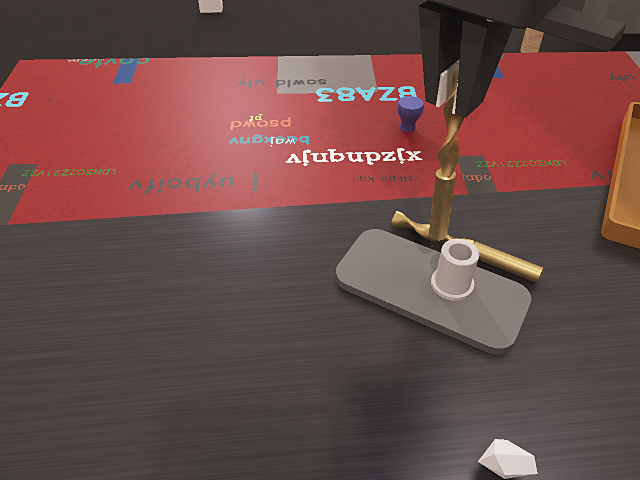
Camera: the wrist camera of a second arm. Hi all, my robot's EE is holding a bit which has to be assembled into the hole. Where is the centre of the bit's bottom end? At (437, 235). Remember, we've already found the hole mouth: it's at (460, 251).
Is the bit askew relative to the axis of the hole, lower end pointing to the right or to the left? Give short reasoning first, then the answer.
Lower end at (437, 235)
50 mm back along its center line: (447, 161)
If it were straight, that would be at (452, 163)
The difference has a component of 5.7 px to the left
At about 2.06 px/mm, that's 5.7 / 2.06 = 2.8 mm
Its top leans asin(2.8 / 50) = 3° that way, so its lower end points to the right
So: right
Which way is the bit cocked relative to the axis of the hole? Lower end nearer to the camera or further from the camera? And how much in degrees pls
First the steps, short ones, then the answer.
Lower end at (437, 235)
50 mm back along its center line: (447, 161)
If it were straight, that would be at (452, 163)
The difference has a component of 1.3 px further from the camera
At about 1.22 px/mm, that's 1.3 / 1.22 = 1.1 mm
Its top leans asin(1.1 / 50) = 1° that way, so its lower end points nearer to the camera
So: 1 degree nearer
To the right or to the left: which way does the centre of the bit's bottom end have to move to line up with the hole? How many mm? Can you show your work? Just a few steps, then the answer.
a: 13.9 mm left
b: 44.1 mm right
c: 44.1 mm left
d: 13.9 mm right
Lower end at (437, 235), hole at (460, 251)
Gap along the axis ≈ 1.9 mm
Pushed straight in, it lands at (437, 237)
Its miss has a component of 25.8 px to the left
Scale that way ≈ 1.86 px/mm
Offset = 25.8 / 1.86 = 13.9 mm
So: d
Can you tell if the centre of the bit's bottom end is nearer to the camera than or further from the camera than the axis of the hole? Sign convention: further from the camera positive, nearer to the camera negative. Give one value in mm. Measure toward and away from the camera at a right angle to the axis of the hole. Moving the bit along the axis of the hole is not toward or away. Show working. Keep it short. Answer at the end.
Lower end at (437, 235), hole at (460, 251)
Gap along the axis ≈ 1.9 mm
Pushed straight in, it lands at (437, 237)
Its miss has a component of 8.2 px further from the camera
Scale that way ≈ 1.27 px/mm
Offset = 8.2 / 1.27 = 6.5 mm
So: 6.5
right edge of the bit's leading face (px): (445, 236)
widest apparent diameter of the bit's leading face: 15 px
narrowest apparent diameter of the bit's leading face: 10 px
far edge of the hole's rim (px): (462, 243)
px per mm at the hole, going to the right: 1.9
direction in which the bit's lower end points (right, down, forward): [0.04, 0.73, 0.68]
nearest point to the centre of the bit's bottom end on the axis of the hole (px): (461, 248)
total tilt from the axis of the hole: 3 degrees
